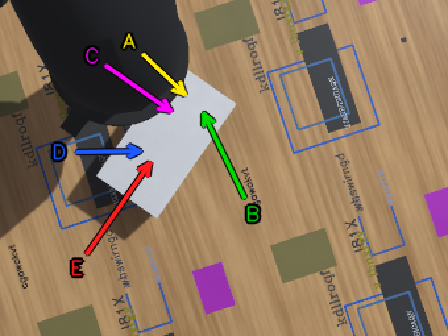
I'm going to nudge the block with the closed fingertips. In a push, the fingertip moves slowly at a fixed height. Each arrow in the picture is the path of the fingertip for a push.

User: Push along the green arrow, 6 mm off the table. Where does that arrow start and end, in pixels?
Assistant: From (244, 197) to (203, 114)

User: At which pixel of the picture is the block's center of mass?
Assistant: (165, 138)

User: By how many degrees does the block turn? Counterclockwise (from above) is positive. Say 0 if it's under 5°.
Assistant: 28
